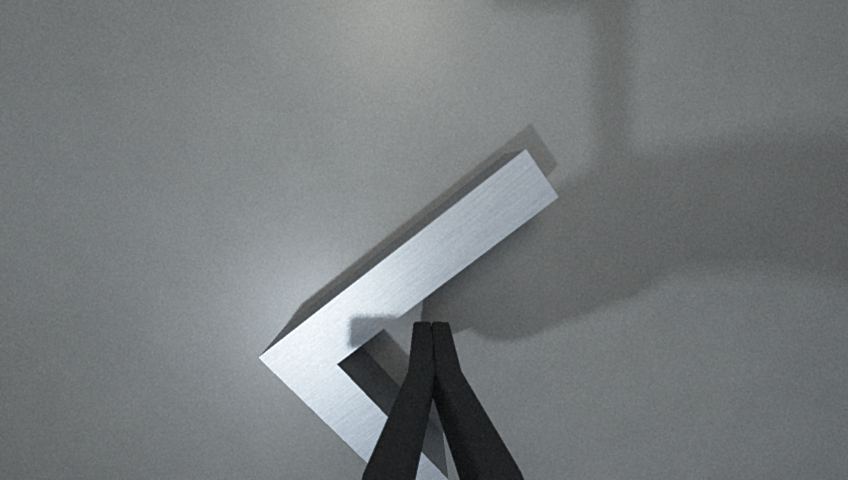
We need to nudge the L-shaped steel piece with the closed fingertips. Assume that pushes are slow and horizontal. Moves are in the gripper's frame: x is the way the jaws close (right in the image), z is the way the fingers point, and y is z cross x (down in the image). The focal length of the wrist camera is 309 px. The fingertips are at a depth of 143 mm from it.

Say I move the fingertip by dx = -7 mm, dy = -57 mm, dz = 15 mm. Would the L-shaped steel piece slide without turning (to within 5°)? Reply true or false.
false
